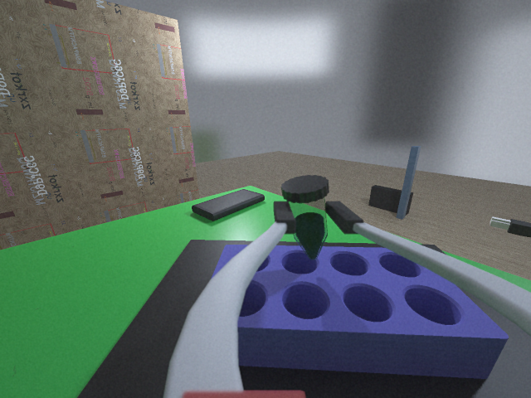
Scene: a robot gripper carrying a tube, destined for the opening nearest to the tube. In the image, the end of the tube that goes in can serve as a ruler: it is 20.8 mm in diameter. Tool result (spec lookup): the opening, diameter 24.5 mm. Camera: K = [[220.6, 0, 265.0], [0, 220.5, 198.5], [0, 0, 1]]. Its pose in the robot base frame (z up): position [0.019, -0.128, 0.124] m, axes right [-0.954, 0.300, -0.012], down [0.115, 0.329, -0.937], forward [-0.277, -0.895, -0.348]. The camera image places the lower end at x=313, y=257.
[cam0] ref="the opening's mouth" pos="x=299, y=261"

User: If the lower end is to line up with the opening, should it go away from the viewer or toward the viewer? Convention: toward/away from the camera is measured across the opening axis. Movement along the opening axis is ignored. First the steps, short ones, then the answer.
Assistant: Lower end at x=313, y=257, opening at x=299, y=261
Gap along the axis ≈ 7.0 mm
Pushed straight in, it lands at x=312, y=266
Its miss has a component of 4.0 px toward the viewer
Scale that way ≈ 0.91 px/mm
Offset = 4.0 / 0.91 = 4.4 mm
Answer: away
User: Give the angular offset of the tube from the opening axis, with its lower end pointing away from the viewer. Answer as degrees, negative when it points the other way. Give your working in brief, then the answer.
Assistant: If it were straight, the tube would be seen about 55° from end-on
It's seen about 49° from end-on
Its rear end leans 55 - 49 = 6° toward the viewer, so its lower end points away from the viewer
Answer: +6
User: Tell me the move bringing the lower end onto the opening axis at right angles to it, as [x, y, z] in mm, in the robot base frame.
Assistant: [5.6, -8.2, 0.0]
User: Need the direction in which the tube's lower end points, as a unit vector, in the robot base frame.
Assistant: [-0.18, -0.02, -0.98]
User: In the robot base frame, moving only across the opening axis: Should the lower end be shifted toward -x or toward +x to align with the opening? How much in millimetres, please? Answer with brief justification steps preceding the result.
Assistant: Move to the right ≈ -8.9 mm, along [-0.87, 0.49, 0.00]
Move away from the viewer ≈ 4.4 mm, along [-0.49, -0.87, 0.00]
x: -8.9 × -0.87 + 4.4 × -0.49 = 5.6 mm
Answer: 5.6 mm +x
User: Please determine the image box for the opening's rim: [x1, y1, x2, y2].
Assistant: [281, 251, 317, 272]
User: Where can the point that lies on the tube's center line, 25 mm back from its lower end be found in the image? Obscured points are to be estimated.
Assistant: x=309, y=225
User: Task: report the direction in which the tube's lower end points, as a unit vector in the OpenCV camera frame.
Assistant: [0.18, 0.89, 0.41]
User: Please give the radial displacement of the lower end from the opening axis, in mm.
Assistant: 9.9
